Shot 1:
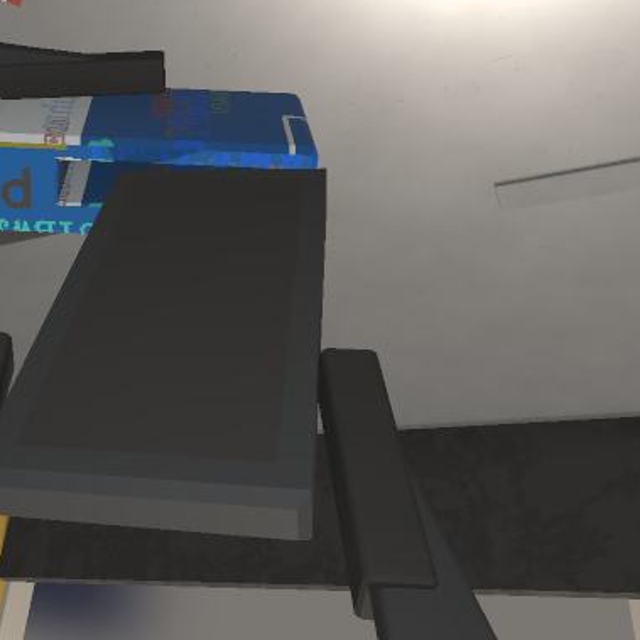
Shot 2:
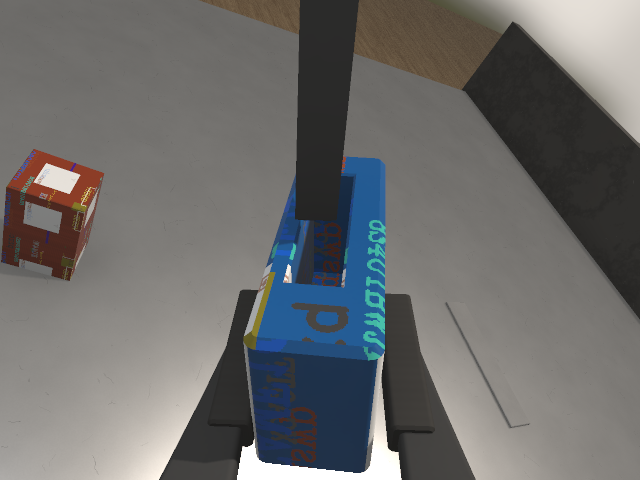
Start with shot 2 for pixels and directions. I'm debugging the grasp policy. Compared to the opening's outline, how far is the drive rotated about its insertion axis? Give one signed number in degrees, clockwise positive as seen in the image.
-8°

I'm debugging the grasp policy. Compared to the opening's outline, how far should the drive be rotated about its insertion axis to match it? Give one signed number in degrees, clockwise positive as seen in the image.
8°

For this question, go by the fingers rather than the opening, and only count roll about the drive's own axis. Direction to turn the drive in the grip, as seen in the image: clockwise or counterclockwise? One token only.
clockwise

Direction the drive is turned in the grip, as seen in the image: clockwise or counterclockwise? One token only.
counterclockwise

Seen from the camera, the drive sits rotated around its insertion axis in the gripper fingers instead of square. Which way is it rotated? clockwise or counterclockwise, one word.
counterclockwise

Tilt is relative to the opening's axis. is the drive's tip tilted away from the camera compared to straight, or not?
yes

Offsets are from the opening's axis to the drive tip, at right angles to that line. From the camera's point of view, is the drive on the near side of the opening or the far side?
The far side.

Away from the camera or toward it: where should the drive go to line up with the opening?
Toward it

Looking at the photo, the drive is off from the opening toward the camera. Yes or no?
No

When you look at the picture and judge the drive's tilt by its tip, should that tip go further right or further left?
The tip should go further right.

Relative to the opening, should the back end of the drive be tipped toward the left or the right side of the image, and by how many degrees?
Toward the left side, 2 degrees

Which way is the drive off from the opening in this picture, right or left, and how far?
Left, 2.4 mm
